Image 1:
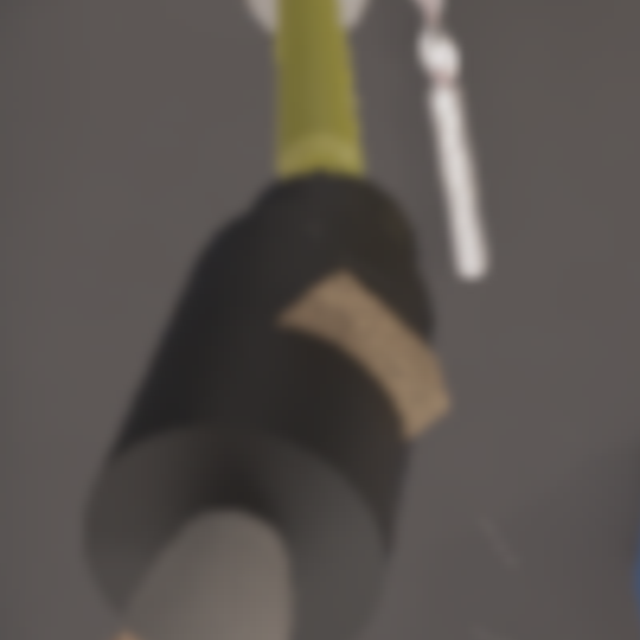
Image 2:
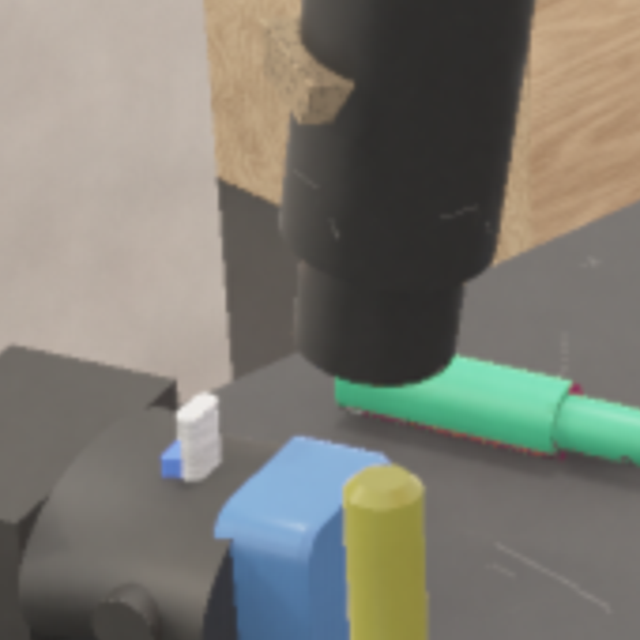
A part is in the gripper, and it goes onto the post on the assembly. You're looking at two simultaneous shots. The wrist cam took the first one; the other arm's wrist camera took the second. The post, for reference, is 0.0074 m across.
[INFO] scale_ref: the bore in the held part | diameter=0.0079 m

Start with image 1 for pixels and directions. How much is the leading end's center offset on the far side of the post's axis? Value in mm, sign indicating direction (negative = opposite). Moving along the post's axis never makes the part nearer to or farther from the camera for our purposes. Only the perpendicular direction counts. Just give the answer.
-0.1
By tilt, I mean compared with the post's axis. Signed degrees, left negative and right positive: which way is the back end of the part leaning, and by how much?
-10°
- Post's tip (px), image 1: (321, 178)
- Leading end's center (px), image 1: (329, 248)
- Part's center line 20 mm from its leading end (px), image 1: (290, 372)
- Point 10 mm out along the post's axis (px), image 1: (325, 229)
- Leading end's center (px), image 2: (374, 344)
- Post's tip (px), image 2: (382, 477)
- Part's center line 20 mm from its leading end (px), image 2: (399, 144)
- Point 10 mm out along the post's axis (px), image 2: (378, 380)
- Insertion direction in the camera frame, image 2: [0.01, 0.81, 0.58]
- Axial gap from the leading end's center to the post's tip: 13.7 mm
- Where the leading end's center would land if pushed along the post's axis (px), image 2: (379, 477)
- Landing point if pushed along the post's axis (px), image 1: (324, 176)
